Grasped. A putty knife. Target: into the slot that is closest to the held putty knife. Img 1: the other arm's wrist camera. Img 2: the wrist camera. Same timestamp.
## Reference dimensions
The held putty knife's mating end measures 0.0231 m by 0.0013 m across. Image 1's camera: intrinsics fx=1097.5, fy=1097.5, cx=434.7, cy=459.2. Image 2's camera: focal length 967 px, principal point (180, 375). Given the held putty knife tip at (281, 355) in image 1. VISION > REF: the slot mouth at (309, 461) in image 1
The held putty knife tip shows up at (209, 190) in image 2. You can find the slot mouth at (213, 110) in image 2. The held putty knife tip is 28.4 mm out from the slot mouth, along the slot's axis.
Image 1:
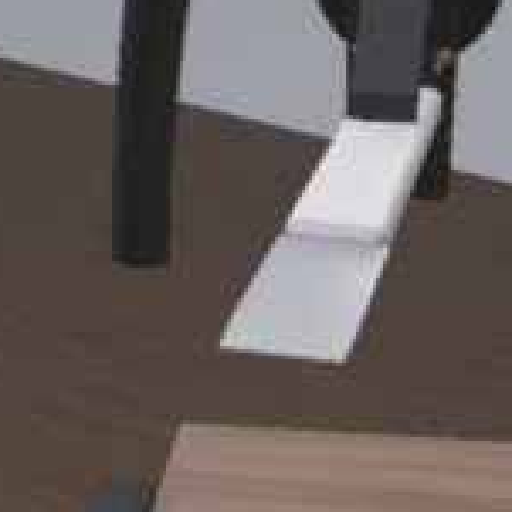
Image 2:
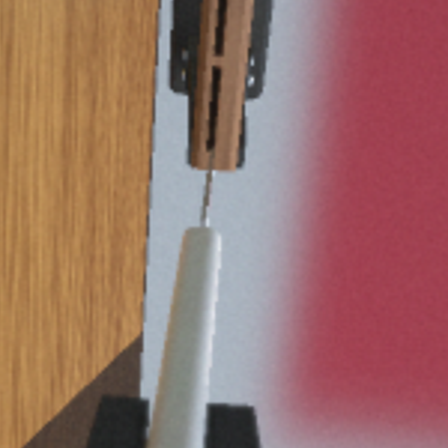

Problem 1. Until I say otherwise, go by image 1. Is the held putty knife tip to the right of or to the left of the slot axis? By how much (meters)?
0.0081 m left
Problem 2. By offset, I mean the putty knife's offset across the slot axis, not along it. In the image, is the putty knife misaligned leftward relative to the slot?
Yes
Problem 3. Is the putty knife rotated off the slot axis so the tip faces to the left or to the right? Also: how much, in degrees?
7° left
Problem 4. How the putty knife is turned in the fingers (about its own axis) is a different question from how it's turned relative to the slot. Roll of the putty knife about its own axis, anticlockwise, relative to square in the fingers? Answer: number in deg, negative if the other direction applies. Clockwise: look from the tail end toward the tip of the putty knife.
0
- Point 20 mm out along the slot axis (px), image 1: (322, 387)
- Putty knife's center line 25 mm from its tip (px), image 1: (313, 287)
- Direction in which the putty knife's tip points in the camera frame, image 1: [-0.14, 0.60, -0.79]
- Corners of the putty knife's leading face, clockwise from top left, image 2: (211, 147), (214, 147), (207, 230), (204, 230)
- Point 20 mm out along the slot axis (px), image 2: (211, 144)
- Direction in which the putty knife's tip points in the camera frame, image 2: [0.07, -0.55, 0.83]
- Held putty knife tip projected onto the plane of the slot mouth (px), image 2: (211, 138)
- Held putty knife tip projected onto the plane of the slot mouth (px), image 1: (257, 457)
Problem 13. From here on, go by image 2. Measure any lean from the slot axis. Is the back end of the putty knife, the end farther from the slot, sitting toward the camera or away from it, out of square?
Toward the camera
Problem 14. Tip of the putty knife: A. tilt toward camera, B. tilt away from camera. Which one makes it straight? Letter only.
A
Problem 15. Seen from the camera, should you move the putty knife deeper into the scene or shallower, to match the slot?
Shallower
